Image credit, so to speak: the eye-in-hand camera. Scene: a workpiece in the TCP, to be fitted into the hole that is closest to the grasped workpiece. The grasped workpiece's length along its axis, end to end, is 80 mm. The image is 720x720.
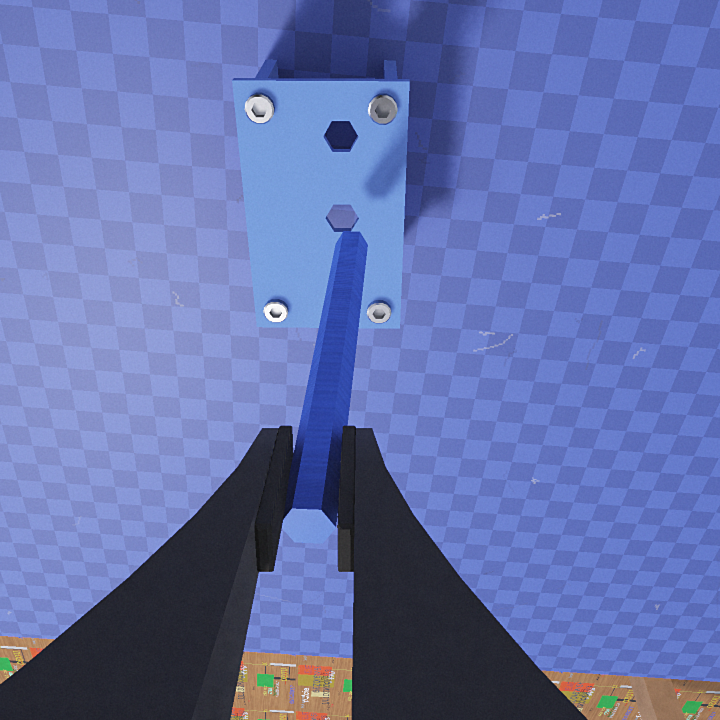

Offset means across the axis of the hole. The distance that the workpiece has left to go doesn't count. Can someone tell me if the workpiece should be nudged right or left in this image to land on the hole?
It should be nudged left.

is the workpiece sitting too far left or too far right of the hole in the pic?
too far right

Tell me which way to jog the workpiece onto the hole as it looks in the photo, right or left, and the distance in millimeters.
Left, 2.6 millimeters

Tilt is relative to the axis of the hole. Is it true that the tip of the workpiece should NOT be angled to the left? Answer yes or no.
no

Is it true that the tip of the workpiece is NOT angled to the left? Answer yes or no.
yes
